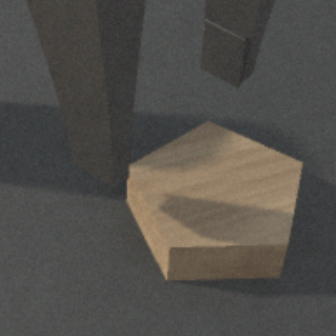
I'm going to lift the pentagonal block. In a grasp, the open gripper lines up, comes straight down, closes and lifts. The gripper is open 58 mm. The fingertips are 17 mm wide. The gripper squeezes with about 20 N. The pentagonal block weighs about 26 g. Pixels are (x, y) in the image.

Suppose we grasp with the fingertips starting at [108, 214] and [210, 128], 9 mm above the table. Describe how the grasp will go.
It's held firmly, and lifts cleanly.
